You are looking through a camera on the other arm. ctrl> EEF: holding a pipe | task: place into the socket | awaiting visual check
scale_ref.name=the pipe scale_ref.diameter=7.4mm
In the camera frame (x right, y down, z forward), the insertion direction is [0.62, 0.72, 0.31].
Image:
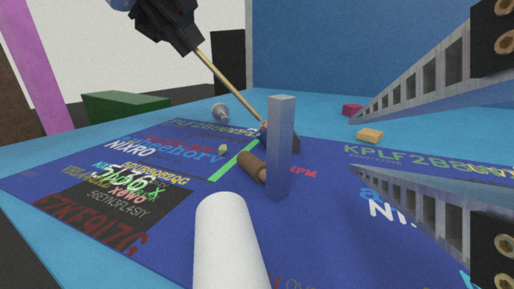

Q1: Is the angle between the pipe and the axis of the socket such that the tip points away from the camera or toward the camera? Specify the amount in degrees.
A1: Away, 5 degrees

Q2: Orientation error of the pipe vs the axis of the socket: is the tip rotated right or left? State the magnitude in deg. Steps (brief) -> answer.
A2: Tip at (260,119)
50 mm back along its center line: (236,93)
If it were straight, that would be at (237,91)
The difference has a component of 2.3 px left
At about 0.75 px/mm, that's 2.3 / 0.75 = 3.1 mm
Its back end leans asin(3.1 / 50) = 4° that way, so its tip points right
So: Right, 4 degrees

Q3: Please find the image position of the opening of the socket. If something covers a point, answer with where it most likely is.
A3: (263,123)

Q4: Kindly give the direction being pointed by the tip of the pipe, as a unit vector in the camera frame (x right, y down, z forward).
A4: [0.66, 0.65, 0.38]

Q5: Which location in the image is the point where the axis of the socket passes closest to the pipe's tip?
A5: (260,119)

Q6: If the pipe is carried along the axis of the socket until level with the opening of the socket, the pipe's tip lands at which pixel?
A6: (263,123)
